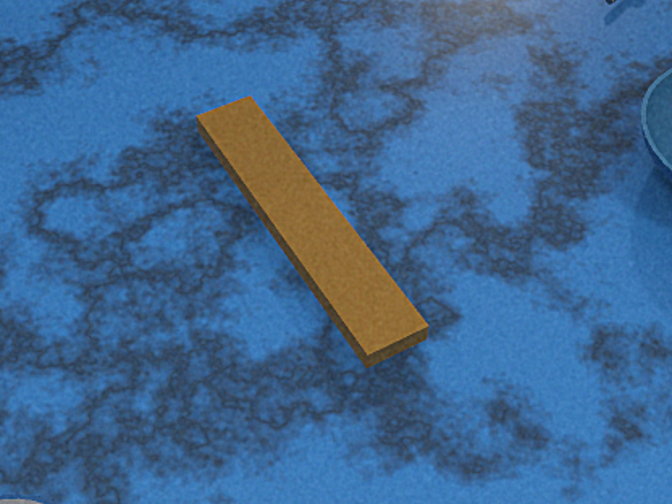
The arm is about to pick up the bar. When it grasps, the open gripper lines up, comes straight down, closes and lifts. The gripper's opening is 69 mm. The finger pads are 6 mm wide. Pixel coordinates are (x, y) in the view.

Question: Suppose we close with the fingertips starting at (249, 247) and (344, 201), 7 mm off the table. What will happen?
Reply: It's held firmly, and lifts cleanly.
